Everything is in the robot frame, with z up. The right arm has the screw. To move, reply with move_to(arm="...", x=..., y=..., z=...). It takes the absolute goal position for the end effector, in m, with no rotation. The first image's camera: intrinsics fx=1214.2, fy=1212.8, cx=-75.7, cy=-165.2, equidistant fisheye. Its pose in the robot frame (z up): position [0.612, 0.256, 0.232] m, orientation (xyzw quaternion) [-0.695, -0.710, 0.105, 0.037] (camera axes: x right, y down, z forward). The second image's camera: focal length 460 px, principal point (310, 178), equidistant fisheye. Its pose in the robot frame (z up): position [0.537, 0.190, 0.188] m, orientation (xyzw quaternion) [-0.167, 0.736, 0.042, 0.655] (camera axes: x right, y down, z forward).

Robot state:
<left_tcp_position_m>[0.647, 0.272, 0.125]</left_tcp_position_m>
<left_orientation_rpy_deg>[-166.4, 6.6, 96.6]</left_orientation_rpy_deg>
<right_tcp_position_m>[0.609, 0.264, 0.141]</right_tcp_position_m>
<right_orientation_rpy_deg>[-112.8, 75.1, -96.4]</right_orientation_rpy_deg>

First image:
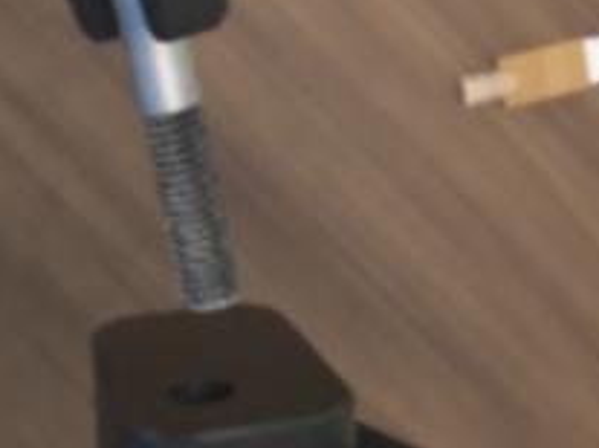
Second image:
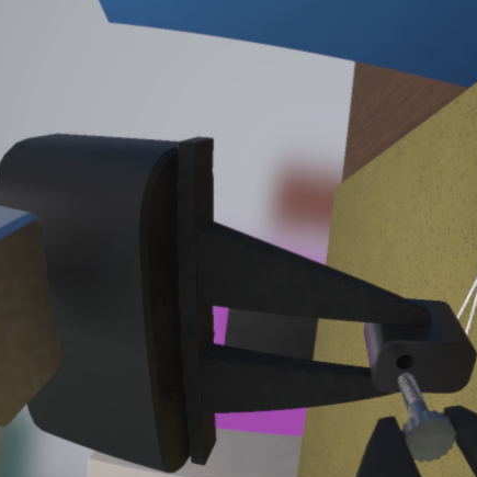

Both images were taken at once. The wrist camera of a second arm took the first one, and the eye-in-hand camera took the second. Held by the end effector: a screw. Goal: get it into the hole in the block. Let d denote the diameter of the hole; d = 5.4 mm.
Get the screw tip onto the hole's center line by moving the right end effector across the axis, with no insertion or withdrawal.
move_to(arm="right", x=0.609, y=0.263, z=0.140)
